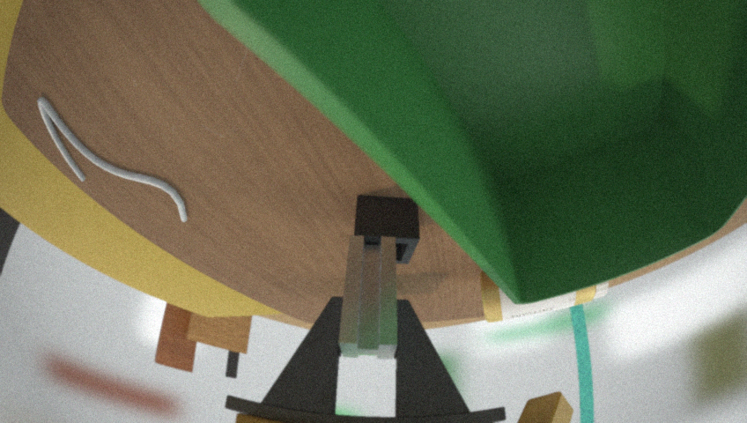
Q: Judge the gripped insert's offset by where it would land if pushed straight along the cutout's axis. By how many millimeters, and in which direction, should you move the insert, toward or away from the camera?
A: 6.9 mm away from the camera
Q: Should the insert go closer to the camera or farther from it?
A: Farther
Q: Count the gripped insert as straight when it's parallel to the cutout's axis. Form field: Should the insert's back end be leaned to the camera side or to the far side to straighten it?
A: The back end should be leaned 12° to the far side.
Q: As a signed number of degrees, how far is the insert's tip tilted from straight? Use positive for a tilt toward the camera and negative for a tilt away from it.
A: -12°
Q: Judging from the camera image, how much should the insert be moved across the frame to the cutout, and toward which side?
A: 6.3 mm toward the right
